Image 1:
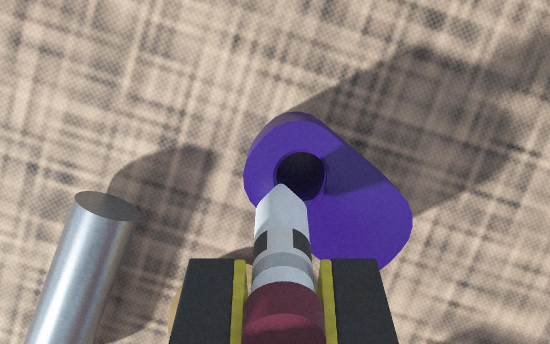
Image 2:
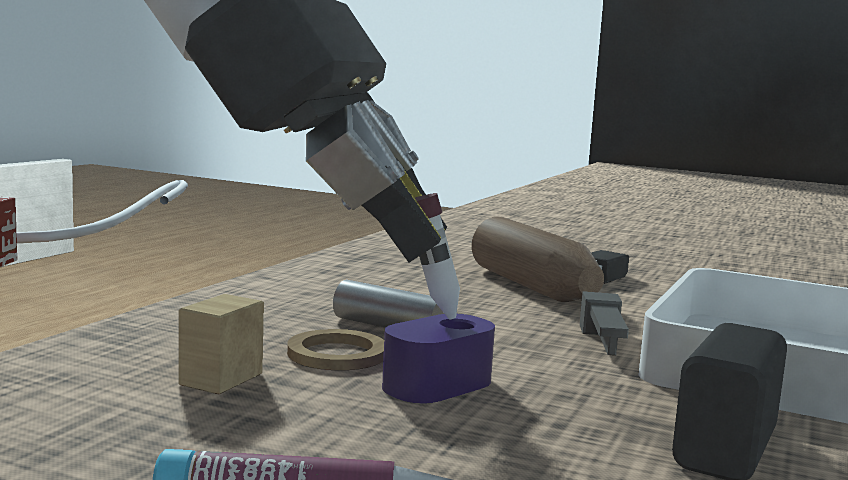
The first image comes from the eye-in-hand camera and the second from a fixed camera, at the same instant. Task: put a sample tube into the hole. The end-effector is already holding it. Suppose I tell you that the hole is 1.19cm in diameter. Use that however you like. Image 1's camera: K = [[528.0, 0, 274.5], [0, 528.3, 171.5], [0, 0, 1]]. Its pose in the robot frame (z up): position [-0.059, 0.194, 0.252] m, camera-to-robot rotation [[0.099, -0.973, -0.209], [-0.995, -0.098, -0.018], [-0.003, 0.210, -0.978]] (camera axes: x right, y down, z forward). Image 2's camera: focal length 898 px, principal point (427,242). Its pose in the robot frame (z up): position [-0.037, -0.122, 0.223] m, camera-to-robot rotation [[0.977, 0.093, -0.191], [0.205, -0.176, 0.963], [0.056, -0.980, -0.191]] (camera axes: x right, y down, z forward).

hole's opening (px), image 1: (301,177)
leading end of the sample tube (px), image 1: (280,188)
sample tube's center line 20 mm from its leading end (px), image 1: (281,242)
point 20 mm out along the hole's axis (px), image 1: (306,200)
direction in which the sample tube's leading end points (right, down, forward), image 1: [0.00, -0.51, 0.86]
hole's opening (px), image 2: (458,323)
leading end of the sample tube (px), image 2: (452,318)
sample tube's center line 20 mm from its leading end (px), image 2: (437,265)
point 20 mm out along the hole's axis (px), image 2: (461,269)
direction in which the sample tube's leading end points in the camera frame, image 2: [0.26, 0.95, 0.15]
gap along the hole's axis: 0.0006 m
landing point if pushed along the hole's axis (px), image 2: (452,319)
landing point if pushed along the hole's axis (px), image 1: (280,188)

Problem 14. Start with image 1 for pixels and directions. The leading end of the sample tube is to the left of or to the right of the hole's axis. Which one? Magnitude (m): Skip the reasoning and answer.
0.0049 m left

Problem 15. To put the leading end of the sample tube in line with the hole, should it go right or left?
right

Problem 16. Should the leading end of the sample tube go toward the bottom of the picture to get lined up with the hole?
no

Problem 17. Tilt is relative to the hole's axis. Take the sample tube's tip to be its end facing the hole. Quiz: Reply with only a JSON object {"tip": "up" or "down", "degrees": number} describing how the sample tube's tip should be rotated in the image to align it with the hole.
{"tip": "down", "degrees": 19}

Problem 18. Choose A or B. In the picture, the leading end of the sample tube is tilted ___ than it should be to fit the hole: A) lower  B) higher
B
